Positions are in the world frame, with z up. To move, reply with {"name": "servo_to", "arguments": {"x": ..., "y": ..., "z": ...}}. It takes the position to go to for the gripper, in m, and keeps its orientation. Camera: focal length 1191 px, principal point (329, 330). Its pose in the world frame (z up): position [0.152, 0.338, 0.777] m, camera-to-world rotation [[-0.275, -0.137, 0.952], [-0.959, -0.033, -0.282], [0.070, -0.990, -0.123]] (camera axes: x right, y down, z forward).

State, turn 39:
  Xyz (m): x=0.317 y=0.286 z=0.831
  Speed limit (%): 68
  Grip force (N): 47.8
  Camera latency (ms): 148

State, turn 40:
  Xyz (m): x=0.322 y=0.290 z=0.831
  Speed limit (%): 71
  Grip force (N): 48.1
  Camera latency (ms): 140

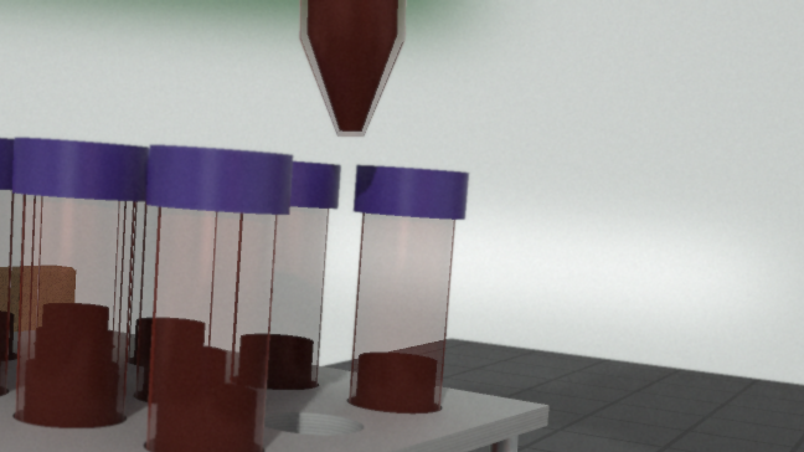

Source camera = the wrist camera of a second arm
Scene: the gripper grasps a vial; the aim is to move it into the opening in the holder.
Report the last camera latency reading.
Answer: 140 ms

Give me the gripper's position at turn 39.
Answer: x=0.317 y=0.286 z=0.831

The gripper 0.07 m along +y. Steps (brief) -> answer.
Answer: Now at x=0.322 y=0.290 z=0.831
Move by x=0.000 y=0.070 z=0.000
x: 0.322 + 0.000 = 0.322
y: 0.290 + 0.070 = 0.360
z: 0.831 + 0.000 = 0.831
Answer: {"name": "servo_to", "arguments": {"x": 0.322, "y": 0.360, "z": 0.831}}
